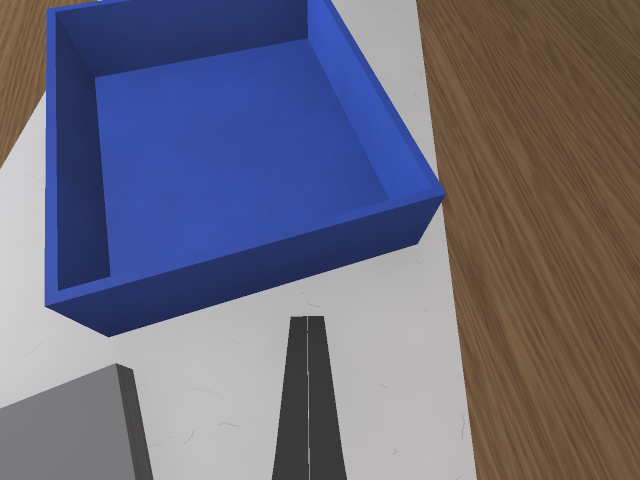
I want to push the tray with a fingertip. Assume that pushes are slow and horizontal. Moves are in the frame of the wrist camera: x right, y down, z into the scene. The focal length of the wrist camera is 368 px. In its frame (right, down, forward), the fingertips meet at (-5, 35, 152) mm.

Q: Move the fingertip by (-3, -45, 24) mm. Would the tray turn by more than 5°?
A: Yes
